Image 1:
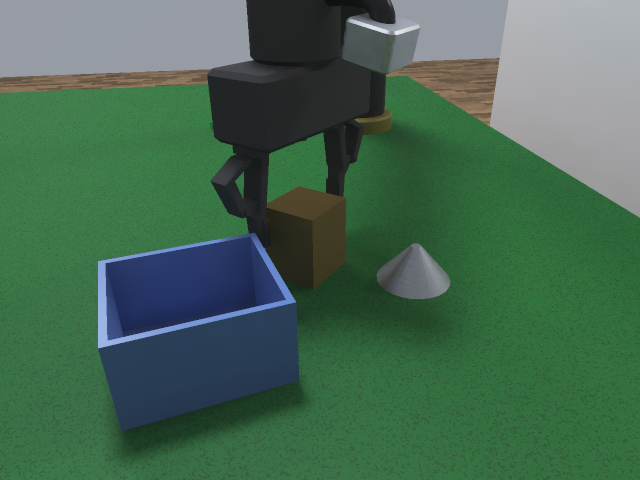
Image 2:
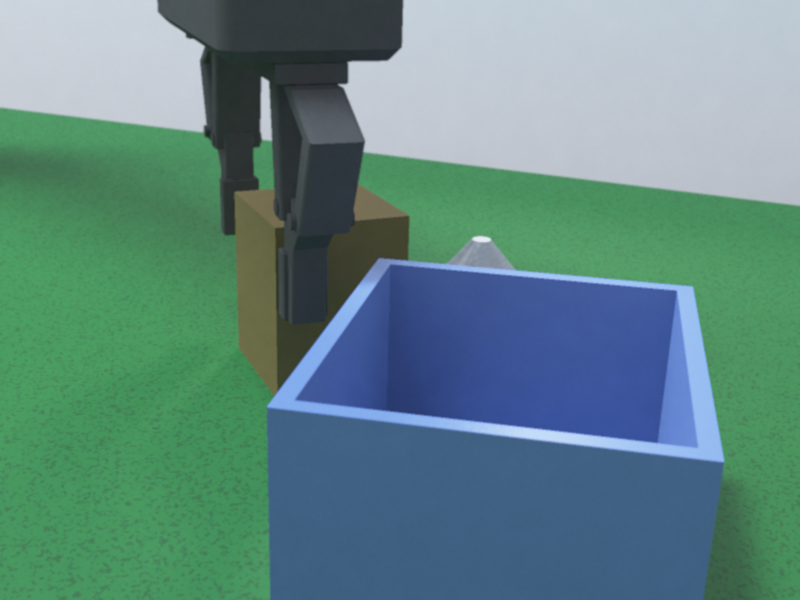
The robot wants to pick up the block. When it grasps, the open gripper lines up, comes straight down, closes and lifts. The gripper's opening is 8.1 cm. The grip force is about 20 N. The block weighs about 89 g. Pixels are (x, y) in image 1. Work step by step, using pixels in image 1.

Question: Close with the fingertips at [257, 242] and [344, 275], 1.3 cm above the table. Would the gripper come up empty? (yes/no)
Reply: Way in: clear.
The fingers overlap it by 4.1 cm from their tips.
Width at the pads: 4.2 cm
Once gripped, the pads press on it head-on.
Weight: about 89 g
Center of mass: [305, 235], 1.0 cm horizontally from the middle of where it's gripped
The pads can hold that.
Answer: no
